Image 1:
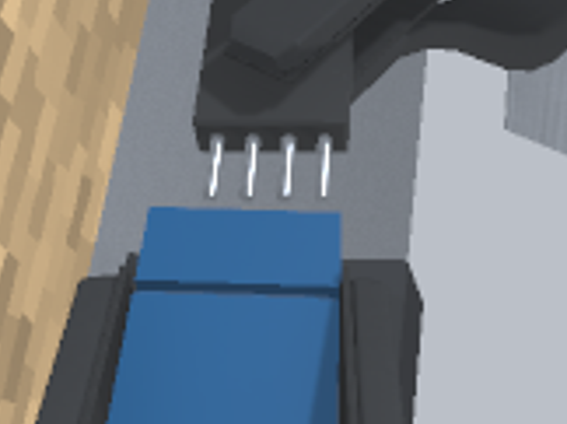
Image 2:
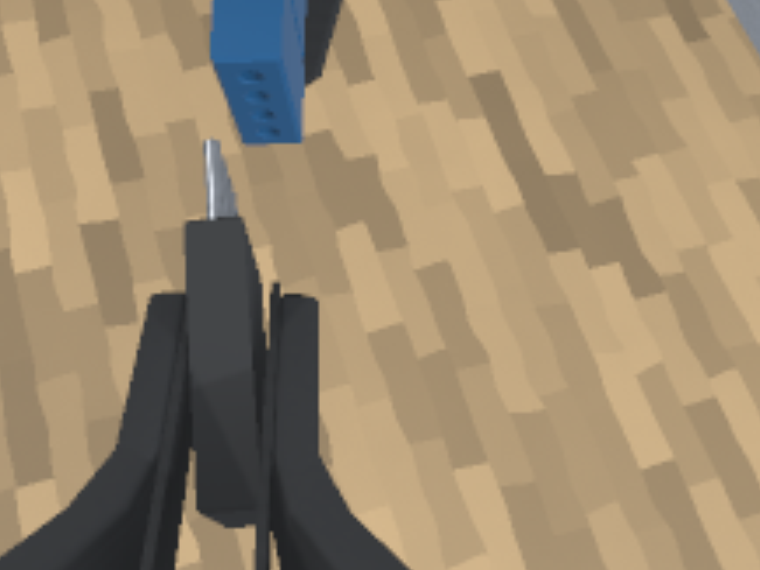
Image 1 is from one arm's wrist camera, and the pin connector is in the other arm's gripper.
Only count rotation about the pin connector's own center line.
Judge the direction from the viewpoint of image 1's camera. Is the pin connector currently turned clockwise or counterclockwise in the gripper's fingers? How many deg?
3.6° clockwise
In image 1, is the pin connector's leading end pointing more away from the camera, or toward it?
toward
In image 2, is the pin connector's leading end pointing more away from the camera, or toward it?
away
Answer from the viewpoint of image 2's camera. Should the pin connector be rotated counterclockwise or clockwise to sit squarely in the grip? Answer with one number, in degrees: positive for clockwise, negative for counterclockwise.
3.6
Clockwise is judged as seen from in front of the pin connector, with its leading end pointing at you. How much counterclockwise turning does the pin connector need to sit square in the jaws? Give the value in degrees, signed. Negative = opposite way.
3.6
